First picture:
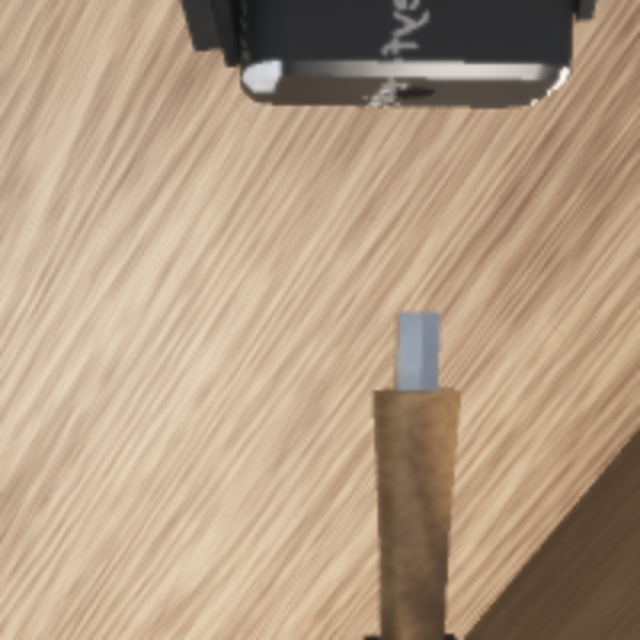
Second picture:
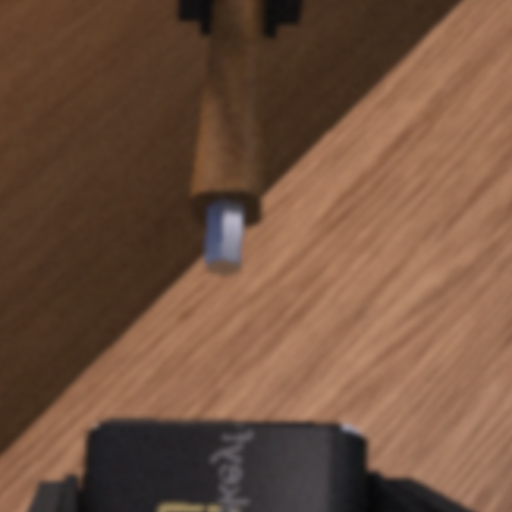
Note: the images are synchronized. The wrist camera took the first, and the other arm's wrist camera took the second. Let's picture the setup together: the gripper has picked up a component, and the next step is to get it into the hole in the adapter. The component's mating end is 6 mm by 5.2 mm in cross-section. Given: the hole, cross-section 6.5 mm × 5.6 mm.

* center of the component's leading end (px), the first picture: [417, 312]
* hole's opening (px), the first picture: [410, 92]
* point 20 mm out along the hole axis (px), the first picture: [408, 261]
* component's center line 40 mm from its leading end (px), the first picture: [412, 616]
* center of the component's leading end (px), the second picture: [222, 268]
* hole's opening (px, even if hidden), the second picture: [219, 438]
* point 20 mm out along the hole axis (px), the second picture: [227, 311]
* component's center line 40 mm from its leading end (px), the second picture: [237, 40]
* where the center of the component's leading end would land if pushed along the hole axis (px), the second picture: [212, 434]
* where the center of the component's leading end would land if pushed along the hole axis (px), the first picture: [420, 90]
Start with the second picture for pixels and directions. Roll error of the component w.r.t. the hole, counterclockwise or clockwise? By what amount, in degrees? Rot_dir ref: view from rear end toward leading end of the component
Can't tell exactly from this view: probably between 31 deg clockwise and 6 deg counterclockwise. A closer look or another angle would help.
